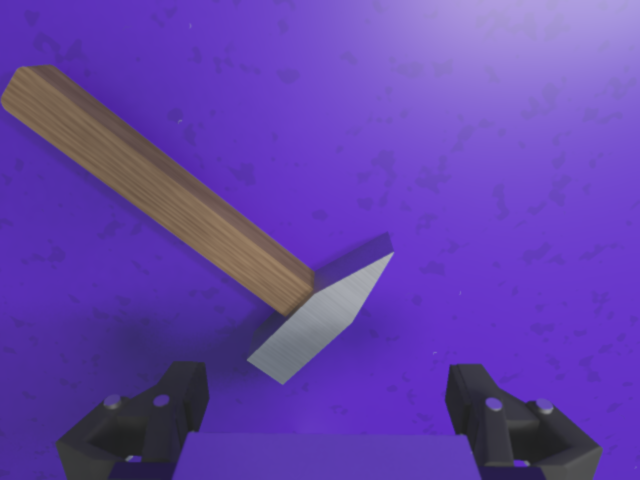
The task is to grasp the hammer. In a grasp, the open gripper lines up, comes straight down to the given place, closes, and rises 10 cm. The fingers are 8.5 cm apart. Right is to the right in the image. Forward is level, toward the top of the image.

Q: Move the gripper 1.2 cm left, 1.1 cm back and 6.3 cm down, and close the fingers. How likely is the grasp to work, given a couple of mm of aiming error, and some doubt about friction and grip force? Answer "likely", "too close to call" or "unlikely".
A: likely
